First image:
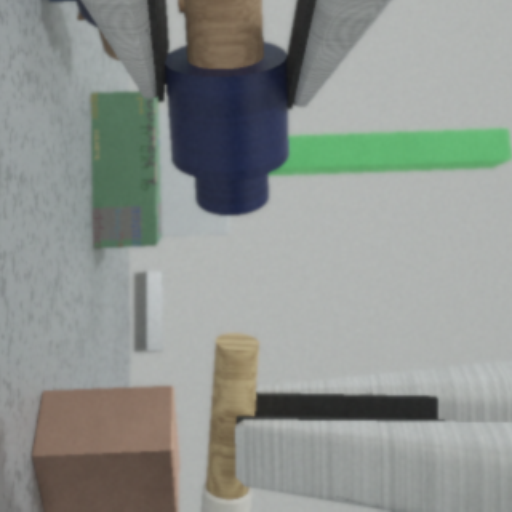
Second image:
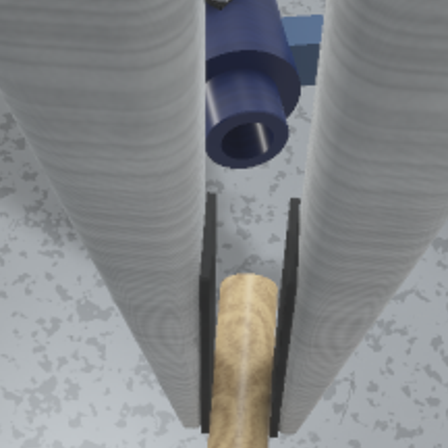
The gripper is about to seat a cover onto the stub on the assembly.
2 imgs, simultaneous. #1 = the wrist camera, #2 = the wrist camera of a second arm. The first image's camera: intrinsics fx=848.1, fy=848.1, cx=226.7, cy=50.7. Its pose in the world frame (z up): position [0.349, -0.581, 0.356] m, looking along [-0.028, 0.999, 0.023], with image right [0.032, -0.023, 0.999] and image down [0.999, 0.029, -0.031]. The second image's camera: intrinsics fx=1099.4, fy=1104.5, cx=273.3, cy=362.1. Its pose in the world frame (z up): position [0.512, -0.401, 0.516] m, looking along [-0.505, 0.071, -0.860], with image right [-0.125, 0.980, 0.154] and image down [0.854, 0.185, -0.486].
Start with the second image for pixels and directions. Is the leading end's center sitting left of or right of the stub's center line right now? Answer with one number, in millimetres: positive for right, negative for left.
-2.1
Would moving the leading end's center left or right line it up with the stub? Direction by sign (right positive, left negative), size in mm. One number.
2.1
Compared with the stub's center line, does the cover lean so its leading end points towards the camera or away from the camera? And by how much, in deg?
6° towards
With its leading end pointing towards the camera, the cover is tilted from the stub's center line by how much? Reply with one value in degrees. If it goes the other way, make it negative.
6
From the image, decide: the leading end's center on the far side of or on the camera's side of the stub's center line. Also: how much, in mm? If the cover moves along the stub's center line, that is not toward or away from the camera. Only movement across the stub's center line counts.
3.1 mm to the far side
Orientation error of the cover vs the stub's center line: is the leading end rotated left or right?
Right
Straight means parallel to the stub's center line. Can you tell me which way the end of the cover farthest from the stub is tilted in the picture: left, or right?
Left
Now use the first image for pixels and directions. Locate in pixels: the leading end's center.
(232, 198)
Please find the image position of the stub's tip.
(237, 341)
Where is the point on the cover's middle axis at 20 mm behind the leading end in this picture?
(228, 111)
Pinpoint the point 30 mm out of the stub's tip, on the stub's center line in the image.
(246, 206)
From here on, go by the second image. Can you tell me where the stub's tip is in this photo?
(249, 287)
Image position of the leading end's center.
(247, 141)
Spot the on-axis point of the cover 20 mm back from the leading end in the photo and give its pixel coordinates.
(227, 62)
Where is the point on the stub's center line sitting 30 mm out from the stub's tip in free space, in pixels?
(259, 140)
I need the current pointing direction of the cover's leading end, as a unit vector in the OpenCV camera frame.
[0.21, 0.86, -0.47]
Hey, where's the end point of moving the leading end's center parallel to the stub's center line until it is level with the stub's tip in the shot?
(235, 295)
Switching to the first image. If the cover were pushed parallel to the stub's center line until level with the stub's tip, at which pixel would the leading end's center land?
(222, 344)
